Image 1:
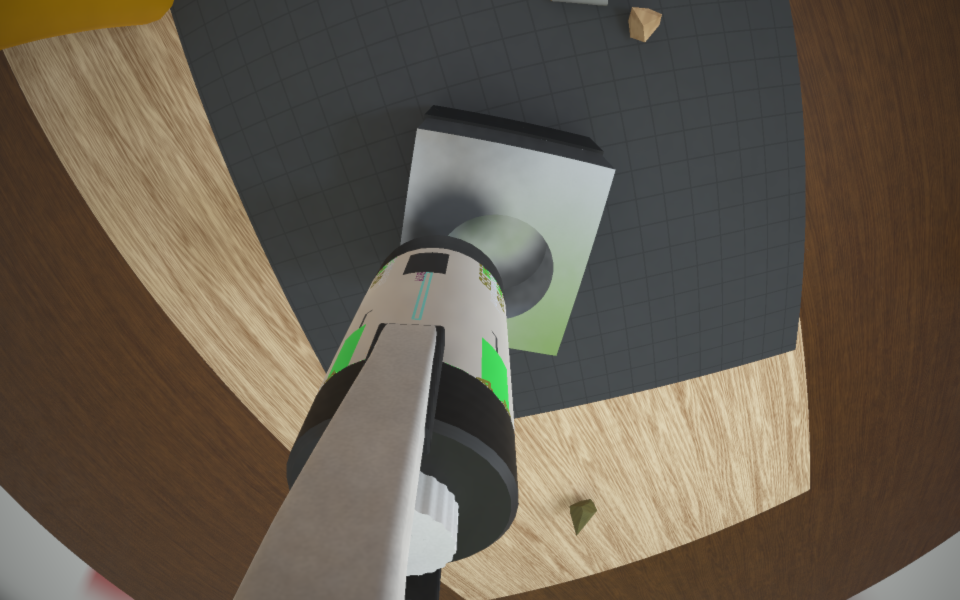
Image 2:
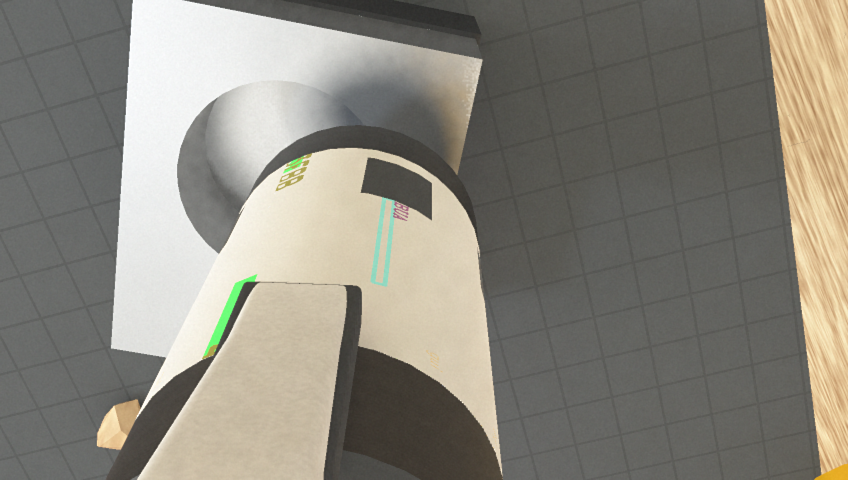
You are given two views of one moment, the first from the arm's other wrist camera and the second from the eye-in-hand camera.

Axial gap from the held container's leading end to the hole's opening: 33.5 mm
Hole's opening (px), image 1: [494, 270]
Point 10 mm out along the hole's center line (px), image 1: [495, 278]
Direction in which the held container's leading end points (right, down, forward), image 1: [0.01, -0.44, 0.90]
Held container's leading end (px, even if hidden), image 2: [361, 232]
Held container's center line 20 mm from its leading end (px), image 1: [435, 315]
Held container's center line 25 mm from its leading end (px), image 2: [353, 277]
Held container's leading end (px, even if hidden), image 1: [439, 295]
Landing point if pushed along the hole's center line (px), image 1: [445, 265]

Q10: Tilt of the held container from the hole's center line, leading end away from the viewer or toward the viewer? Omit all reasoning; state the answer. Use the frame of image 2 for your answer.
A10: Toward

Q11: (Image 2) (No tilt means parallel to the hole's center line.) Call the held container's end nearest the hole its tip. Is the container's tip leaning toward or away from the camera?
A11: It's leaning toward the camera.

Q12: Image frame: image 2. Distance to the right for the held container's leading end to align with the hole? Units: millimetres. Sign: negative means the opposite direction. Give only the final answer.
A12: -25.8
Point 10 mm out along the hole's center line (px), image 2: [275, 194]
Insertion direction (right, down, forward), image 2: [0.00, -0.38, 0.93]
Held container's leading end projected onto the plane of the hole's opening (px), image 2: [368, 192]
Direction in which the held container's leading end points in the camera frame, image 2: [0.01, -0.44, 0.90]
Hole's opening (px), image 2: [281, 183]

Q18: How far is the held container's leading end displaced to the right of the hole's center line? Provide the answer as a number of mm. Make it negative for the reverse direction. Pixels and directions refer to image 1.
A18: -26.6

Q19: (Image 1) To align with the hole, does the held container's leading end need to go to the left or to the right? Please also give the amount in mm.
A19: Right, 26.6 mm

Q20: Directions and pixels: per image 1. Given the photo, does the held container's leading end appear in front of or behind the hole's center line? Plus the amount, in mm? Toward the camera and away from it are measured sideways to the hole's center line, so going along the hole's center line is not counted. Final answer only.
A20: In front, 0.2 mm
